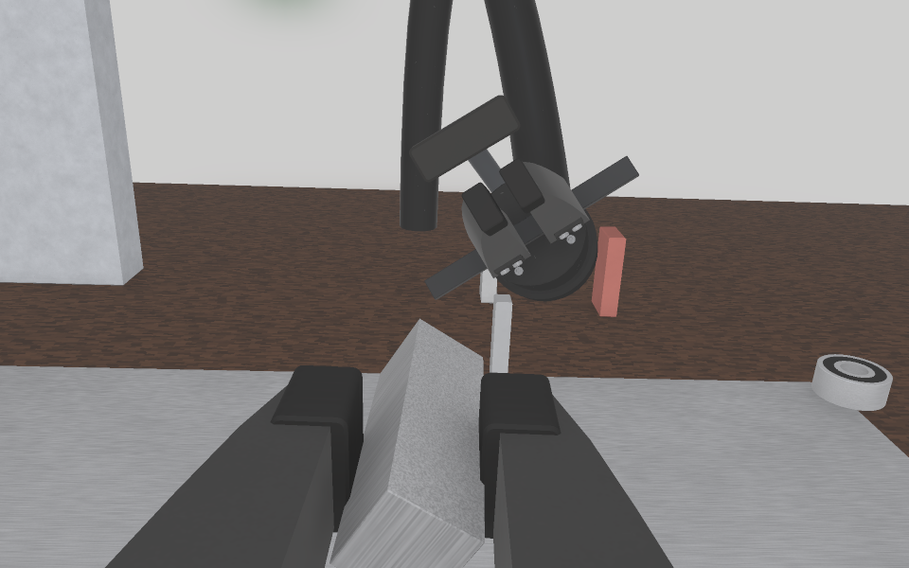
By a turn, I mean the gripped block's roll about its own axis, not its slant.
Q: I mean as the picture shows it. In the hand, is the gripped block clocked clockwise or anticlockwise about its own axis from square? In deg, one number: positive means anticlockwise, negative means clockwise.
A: -32
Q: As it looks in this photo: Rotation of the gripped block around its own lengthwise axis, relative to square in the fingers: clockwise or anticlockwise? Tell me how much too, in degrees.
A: Clockwise, 32 deg
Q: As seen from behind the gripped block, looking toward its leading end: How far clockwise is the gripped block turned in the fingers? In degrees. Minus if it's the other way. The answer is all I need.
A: +32
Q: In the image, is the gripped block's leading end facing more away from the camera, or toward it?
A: Away
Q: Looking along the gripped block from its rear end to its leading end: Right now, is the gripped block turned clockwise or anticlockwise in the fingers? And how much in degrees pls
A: Clockwise, 32 deg
